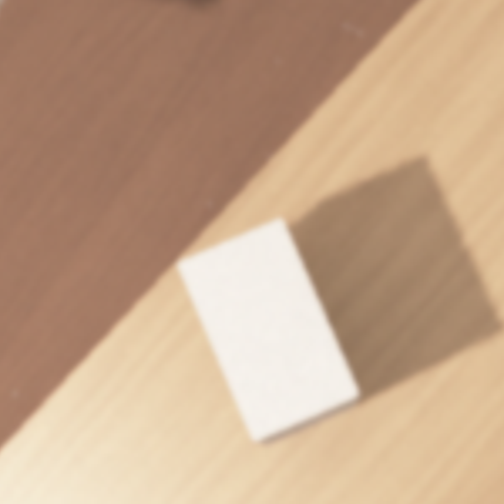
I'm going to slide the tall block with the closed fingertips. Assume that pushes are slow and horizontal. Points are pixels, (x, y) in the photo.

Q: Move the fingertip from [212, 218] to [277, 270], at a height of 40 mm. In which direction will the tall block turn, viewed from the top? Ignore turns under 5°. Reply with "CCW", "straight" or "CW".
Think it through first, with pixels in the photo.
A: In the photo, it goes mostly right.
The center of mass is at [273, 341].
The push's line passes above the center of mass.
Pushing right, above the center of mass, turns it clockwise.
Answer: CW
